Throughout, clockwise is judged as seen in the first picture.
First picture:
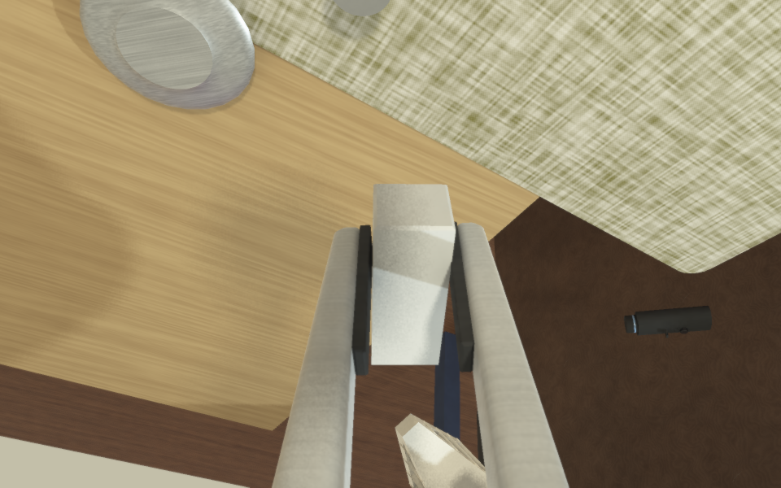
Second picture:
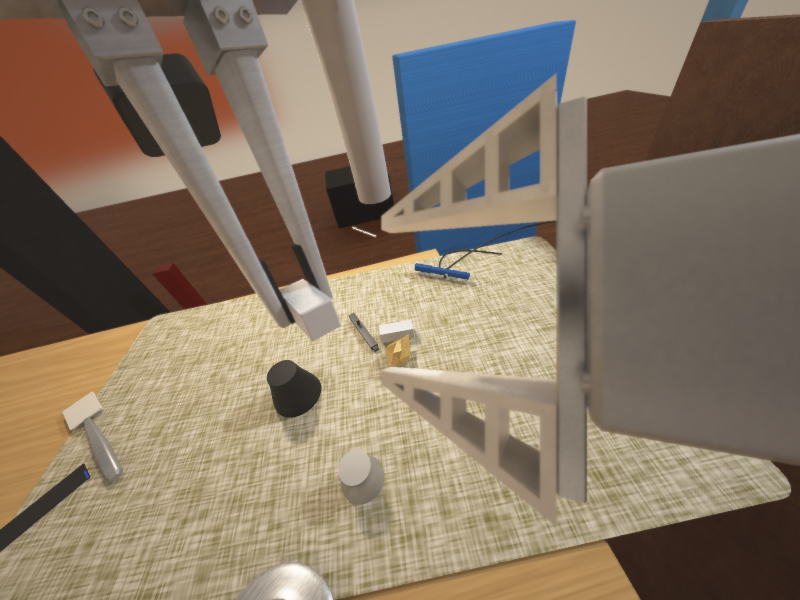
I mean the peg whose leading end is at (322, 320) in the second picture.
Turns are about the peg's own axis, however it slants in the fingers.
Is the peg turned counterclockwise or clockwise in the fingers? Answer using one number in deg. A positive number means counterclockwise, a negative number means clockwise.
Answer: 2
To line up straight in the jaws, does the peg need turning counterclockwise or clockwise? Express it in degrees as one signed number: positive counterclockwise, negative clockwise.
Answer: -2
